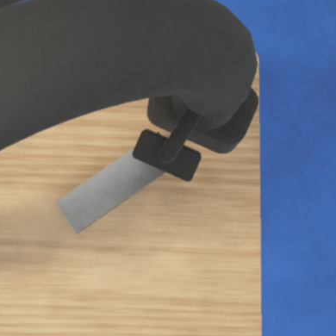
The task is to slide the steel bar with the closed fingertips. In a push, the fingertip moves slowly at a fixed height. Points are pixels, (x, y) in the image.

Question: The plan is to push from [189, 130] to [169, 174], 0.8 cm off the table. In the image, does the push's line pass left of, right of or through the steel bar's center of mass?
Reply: Right of it

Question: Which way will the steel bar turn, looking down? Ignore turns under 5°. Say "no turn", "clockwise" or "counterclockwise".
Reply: clockwise
